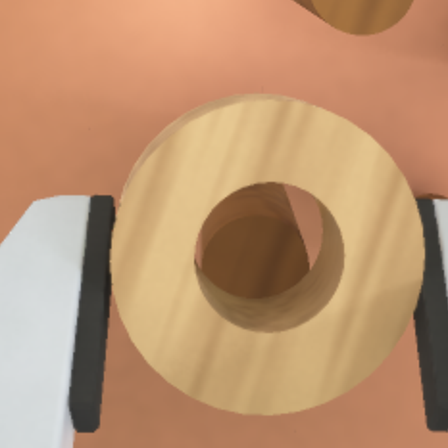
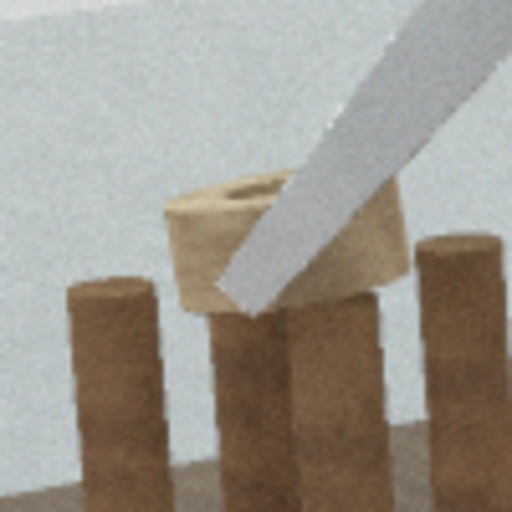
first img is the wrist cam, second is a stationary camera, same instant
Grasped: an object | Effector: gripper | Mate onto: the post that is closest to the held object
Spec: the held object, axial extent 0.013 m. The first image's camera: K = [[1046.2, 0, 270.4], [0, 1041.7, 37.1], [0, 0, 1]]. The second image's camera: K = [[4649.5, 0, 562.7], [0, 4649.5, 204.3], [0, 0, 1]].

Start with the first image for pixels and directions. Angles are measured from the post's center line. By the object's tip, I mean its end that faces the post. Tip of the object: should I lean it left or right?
Right.

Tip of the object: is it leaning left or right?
Left.

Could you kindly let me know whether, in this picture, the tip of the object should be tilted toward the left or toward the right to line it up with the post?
The tip should be tilted toward the right.

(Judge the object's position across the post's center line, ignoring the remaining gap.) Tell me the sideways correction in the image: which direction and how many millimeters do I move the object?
Left, 0.9 mm

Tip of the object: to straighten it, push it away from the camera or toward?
Toward

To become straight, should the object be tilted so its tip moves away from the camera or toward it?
It should be tilted so its tip moves toward the camera.

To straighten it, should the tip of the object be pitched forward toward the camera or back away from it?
The tip should be pitched forward toward the camera.

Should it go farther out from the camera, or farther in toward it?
Farther out from the camera, 4.5 mm.
